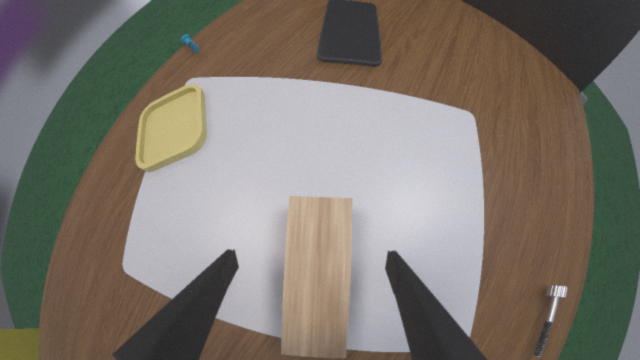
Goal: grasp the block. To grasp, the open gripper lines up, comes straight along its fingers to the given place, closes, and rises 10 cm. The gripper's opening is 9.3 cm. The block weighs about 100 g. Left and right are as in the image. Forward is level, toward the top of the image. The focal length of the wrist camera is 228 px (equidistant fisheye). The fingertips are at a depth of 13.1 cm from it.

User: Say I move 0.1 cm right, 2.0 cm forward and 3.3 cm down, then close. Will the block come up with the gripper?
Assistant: Yes.

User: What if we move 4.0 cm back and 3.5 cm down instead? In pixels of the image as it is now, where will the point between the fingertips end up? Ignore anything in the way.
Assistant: (313, 310)

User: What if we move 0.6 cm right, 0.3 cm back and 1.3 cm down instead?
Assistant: (320, 266)
